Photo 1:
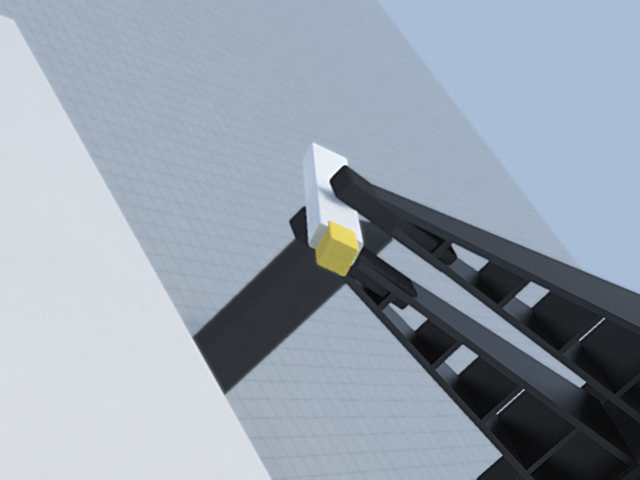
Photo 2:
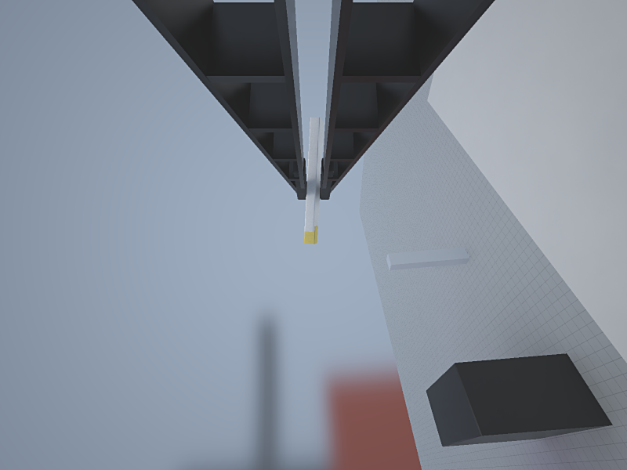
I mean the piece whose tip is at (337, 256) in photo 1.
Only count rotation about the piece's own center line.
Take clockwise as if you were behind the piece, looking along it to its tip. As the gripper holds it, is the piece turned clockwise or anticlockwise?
Clockwise
